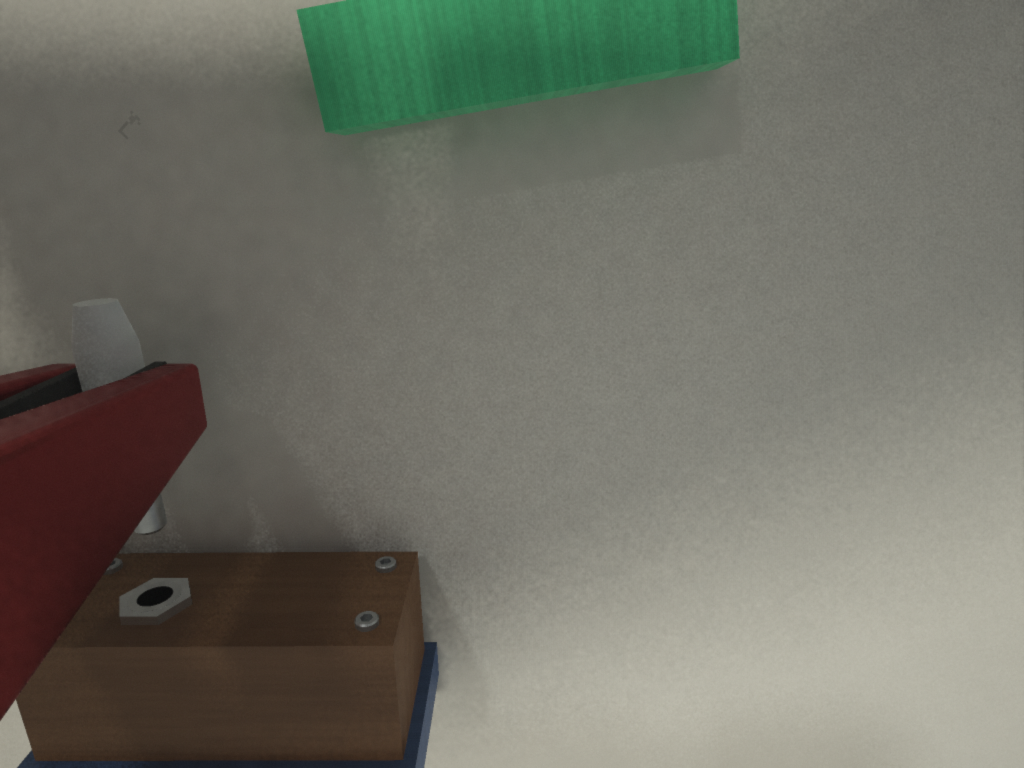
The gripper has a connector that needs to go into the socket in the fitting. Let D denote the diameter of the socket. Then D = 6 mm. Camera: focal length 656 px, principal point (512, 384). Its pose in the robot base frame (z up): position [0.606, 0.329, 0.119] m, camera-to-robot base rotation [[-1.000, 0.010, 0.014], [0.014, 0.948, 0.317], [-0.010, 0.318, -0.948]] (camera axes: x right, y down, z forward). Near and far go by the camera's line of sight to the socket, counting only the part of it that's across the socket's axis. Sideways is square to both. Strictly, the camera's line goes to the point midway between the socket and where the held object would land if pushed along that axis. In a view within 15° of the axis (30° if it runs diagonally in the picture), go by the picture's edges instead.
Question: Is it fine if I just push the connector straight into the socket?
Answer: Not yet. Move the connector 1.7 mm left and 3.0 mm toward the camera. Then slide it straight in.
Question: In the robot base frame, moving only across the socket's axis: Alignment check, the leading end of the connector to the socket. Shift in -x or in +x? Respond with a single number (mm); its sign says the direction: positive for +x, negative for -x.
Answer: -0.2
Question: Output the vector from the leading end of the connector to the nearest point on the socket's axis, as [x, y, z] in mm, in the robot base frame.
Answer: [-0.2, 0.0, 3.4]
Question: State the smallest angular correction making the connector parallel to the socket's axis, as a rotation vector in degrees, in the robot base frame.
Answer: [0, 0, -1]
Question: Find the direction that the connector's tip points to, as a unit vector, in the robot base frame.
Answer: [-0.02, 1.00, -0.01]
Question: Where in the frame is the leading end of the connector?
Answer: (151, 529)
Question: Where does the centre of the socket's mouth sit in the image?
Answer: (155, 596)
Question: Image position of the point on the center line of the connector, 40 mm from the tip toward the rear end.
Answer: (97, 312)
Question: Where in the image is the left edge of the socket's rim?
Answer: (136, 602)
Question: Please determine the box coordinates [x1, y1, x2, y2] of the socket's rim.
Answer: [136, 586, 173, 606]
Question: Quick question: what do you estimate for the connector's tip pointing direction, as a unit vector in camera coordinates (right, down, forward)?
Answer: [0.04, 0.95, 0.32]
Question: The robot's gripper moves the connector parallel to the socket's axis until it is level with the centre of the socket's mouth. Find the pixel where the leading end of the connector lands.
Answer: (163, 584)
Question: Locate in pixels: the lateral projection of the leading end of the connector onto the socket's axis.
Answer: (142, 539)
